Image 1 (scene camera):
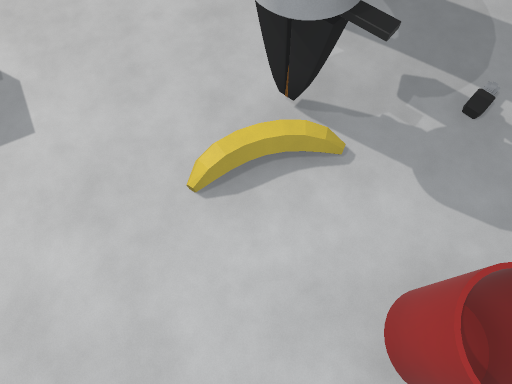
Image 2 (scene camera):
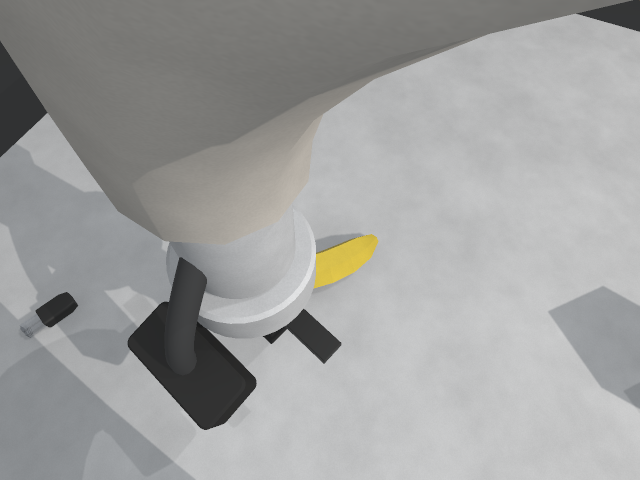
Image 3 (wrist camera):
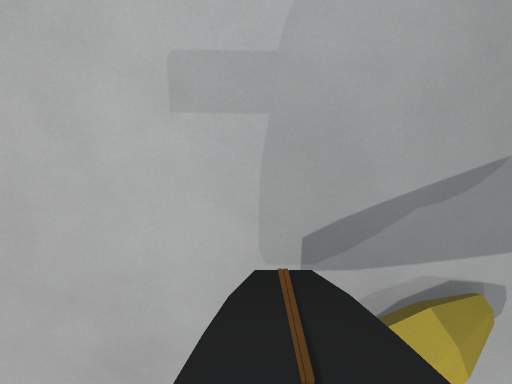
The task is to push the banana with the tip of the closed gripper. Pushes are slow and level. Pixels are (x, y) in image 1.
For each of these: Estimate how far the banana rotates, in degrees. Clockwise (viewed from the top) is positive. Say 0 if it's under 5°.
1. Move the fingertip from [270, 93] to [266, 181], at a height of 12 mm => 45
